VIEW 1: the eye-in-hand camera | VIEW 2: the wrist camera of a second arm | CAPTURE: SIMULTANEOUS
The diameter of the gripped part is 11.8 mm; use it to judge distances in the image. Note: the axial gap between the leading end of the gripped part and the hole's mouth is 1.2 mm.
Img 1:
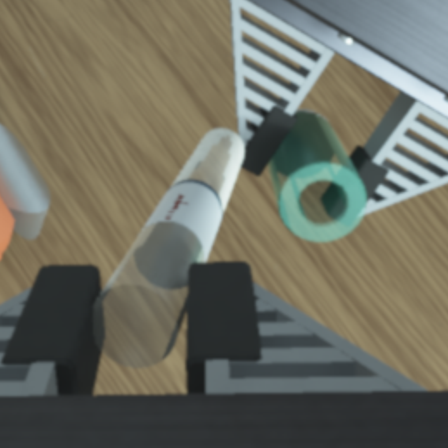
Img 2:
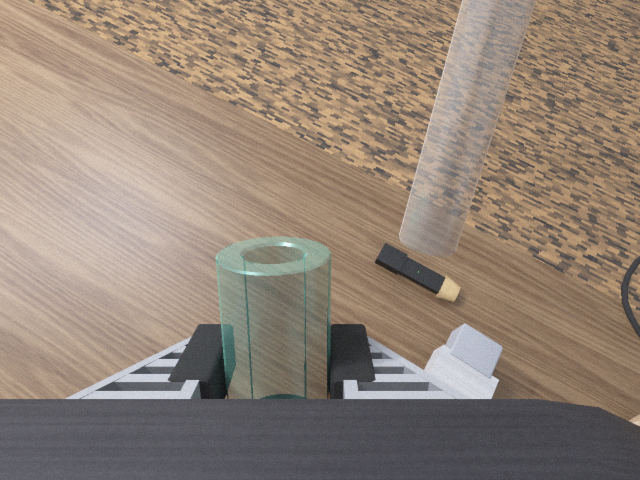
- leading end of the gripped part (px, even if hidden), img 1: (222, 149)
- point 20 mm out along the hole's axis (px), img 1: (336, 239)
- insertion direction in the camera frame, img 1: [0.03, -0.30, 0.95]
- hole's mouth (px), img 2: (274, 252)
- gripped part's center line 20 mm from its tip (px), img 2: (454, 149)
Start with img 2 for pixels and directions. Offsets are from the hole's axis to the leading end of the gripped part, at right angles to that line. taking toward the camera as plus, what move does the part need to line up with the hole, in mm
+2.5 mm
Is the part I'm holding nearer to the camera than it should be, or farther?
It's farther than it should be.
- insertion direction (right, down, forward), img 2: [0.00, 0.96, 0.29]
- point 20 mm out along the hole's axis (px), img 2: (270, 154)
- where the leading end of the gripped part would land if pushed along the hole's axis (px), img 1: (222, 147)
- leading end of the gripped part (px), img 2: (425, 246)
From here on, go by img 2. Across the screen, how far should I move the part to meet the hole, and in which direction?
31.2 mm to the left
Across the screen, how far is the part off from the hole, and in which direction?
31.2 mm to the right
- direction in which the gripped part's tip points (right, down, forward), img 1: [0.19, -0.18, 0.96]
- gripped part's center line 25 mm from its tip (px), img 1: (208, 176)
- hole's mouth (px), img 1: (322, 203)
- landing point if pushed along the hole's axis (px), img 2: (425, 252)
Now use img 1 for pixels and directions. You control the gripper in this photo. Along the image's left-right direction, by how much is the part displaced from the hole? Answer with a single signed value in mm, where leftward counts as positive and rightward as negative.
+22.1 mm
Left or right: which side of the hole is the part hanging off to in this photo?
left
